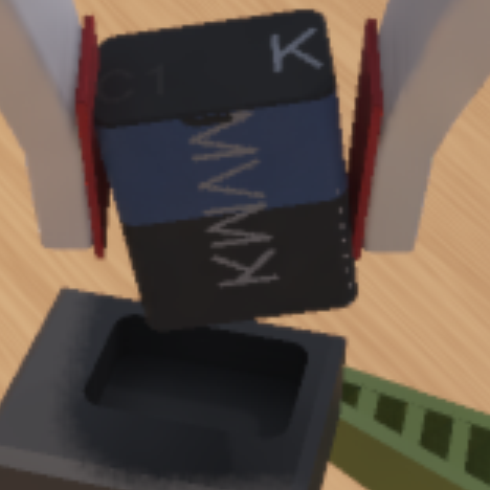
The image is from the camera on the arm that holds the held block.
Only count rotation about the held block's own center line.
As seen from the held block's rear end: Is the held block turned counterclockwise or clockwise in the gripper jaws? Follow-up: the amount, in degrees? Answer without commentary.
Counterclockwise, 3°
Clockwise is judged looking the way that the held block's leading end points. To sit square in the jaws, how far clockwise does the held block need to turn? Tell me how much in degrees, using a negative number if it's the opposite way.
+3
